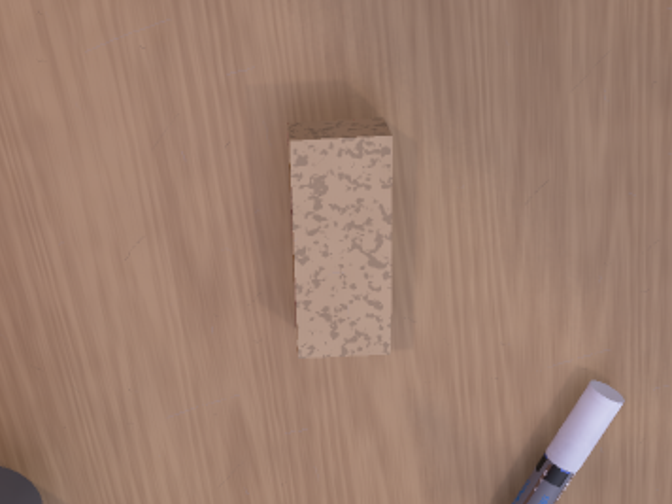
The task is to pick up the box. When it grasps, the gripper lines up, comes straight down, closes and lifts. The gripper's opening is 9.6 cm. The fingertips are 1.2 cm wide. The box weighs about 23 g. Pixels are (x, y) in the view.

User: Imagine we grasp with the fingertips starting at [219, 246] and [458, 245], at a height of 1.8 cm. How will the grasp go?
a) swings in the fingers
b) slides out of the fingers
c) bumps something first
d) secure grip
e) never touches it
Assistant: d
